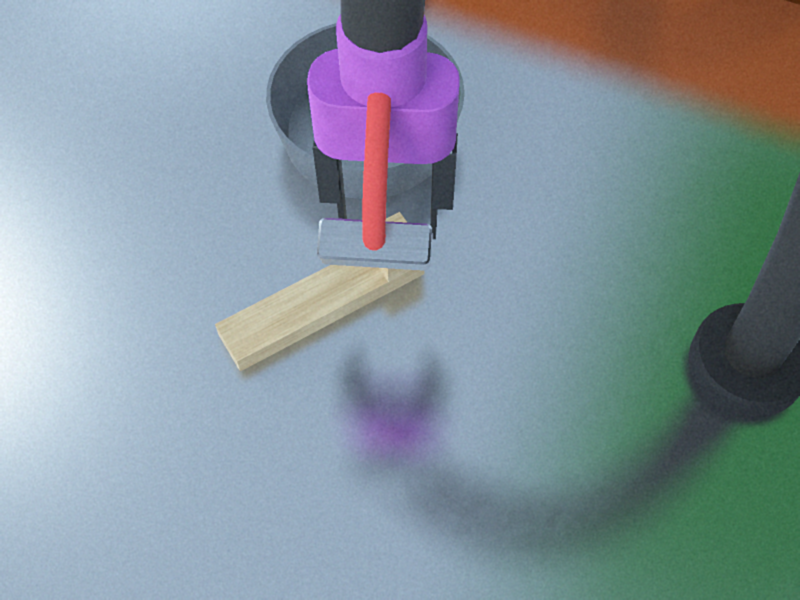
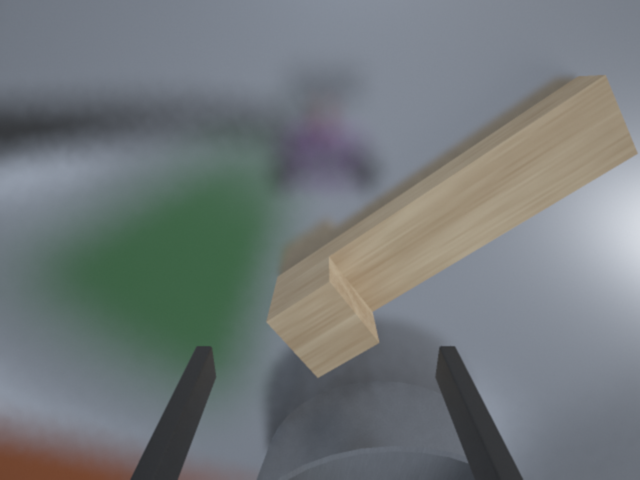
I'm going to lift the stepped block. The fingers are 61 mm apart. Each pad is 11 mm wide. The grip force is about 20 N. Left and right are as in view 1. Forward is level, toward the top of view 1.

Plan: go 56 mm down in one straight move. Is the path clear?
Yes
